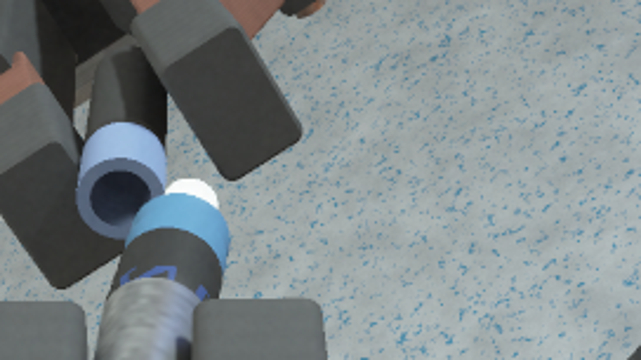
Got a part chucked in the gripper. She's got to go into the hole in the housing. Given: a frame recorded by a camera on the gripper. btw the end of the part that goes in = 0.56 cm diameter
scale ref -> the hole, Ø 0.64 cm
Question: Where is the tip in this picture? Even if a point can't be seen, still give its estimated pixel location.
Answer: (190, 203)
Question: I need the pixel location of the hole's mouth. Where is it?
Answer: (120, 198)
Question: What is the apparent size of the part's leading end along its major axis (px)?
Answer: 55 px
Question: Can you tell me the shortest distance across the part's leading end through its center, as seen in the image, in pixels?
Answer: 50 px
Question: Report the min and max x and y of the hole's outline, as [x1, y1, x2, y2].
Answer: [89, 170, 151, 226]
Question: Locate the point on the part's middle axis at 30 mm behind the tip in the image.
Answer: (150, 344)
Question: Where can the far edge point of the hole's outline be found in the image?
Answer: (120, 226)
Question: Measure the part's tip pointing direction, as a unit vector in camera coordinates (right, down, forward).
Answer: [0.11, -0.46, 0.88]
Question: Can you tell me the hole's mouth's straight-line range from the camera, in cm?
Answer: 16.1 cm
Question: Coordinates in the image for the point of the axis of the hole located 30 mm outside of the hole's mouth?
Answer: (108, 342)
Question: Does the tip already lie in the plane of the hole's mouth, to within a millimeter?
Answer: no
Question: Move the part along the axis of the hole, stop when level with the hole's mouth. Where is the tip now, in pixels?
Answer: (190, 187)
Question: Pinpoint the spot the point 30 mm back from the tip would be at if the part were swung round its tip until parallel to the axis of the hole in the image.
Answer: (191, 352)
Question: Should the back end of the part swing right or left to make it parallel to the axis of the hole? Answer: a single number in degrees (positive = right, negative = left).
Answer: 6.6
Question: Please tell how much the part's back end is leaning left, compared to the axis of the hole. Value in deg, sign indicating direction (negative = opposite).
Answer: 6.6
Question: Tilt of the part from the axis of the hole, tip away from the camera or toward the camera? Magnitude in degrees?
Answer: away, 0.9°
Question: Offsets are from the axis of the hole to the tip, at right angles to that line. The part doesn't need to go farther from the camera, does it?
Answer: Yes, it does.
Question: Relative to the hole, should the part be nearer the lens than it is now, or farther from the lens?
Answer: Farther
